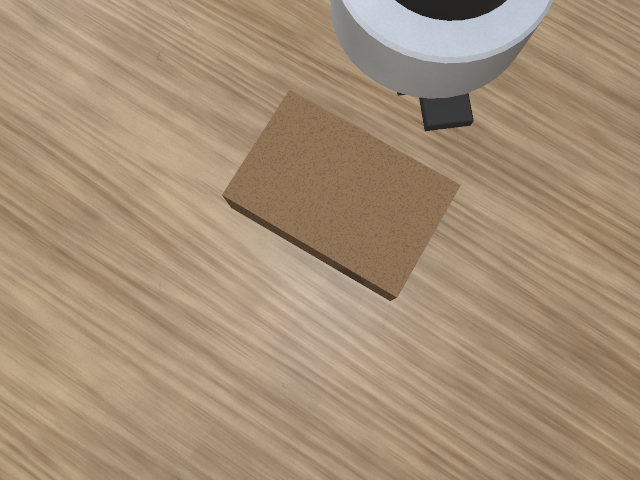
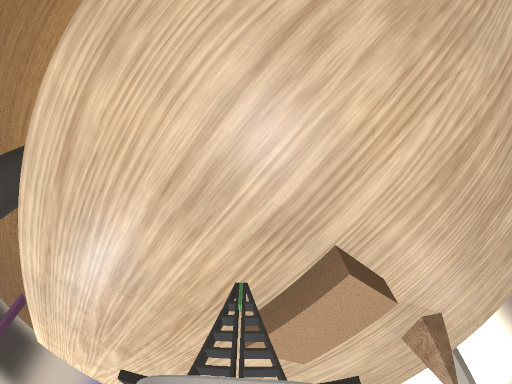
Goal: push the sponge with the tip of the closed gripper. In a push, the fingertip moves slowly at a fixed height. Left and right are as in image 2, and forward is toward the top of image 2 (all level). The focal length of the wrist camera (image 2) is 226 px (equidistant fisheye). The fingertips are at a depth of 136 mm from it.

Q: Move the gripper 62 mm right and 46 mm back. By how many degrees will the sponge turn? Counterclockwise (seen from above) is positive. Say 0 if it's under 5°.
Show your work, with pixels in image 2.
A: The push goes from (241, 286) to (321, 320).
In image 2, it goes mostly right.
The center of mass is at (318, 317).
The push's line passes through the center of mass.
Pushing right, through the center of mass, slides it with almost no turn.
Answer: 0

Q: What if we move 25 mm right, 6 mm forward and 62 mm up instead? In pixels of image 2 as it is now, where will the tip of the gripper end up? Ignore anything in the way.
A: (292, 370)

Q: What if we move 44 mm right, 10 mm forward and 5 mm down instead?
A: (309, 268)

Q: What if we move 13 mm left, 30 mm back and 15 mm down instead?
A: (226, 298)

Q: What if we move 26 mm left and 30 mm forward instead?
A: (194, 248)

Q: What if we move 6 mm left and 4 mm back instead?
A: (232, 289)
